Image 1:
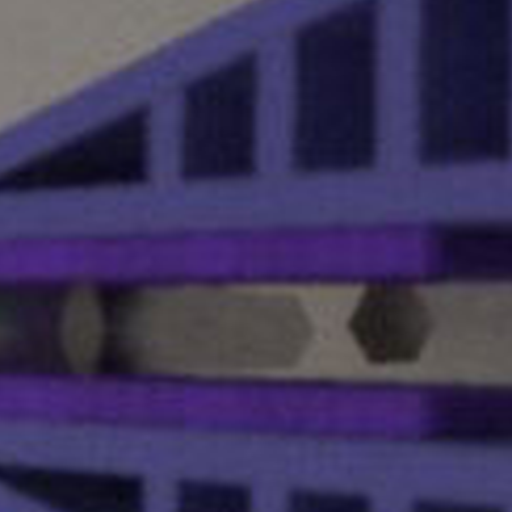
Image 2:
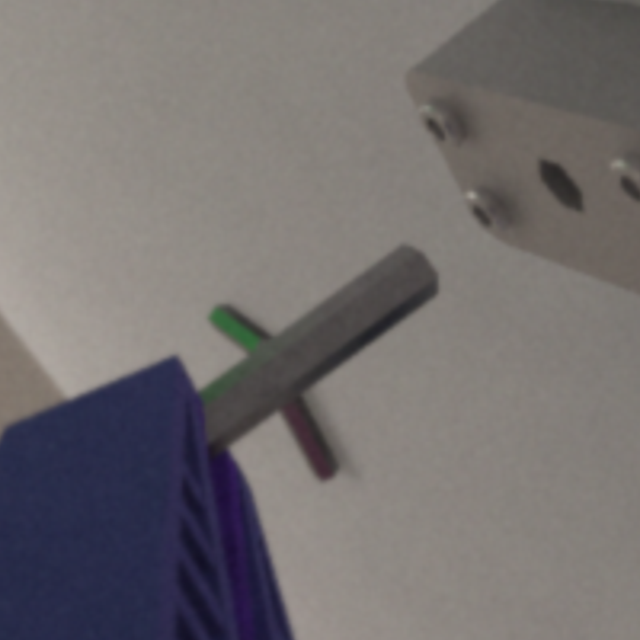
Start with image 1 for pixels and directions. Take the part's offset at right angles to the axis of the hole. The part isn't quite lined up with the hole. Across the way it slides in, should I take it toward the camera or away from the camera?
toward

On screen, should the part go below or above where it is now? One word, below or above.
below

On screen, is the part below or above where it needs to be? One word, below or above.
above

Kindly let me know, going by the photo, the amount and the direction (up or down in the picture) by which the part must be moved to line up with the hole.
Down, 1 mm

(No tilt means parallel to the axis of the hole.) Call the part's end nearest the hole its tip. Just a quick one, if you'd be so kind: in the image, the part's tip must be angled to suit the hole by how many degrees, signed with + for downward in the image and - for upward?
-3.5°
